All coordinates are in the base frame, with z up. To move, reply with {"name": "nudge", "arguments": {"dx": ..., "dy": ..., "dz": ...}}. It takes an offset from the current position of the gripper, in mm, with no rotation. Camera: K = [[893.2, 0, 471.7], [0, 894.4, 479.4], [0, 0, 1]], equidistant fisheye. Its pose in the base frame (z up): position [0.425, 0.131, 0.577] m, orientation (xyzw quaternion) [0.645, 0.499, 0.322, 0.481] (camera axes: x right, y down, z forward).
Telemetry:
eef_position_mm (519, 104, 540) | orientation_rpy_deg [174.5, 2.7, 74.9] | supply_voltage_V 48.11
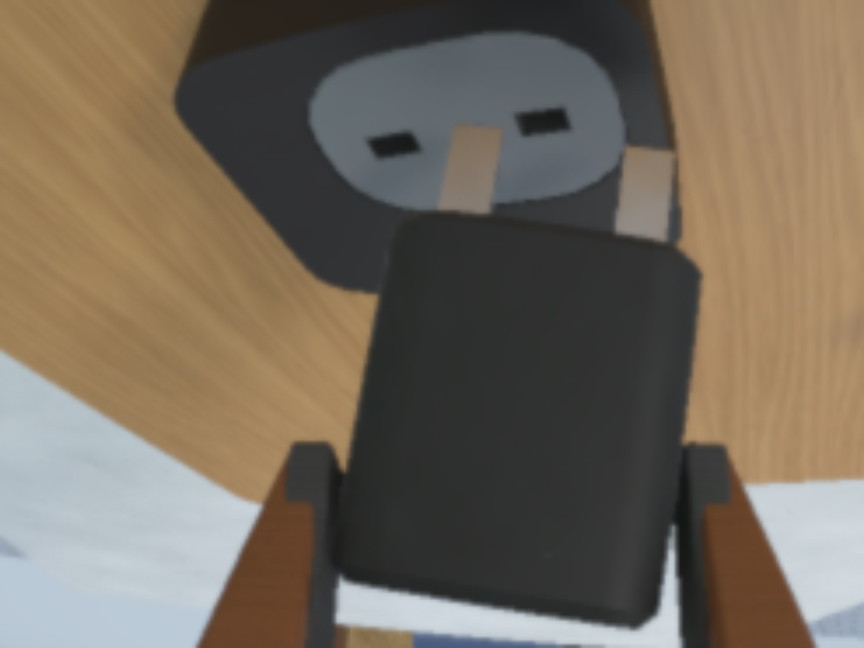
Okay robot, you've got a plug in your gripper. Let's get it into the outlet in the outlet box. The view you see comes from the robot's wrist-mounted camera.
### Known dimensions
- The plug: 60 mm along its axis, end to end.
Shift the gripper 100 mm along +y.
{"name": "nudge", "arguments": {"dx": 0, "dy": 100, "dz": 0}}
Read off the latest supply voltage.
48.11 V
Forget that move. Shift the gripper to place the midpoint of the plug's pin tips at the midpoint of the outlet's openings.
{"name": "nudge", "arguments": {"dx": 3, "dy": -15, "dz": -7}}
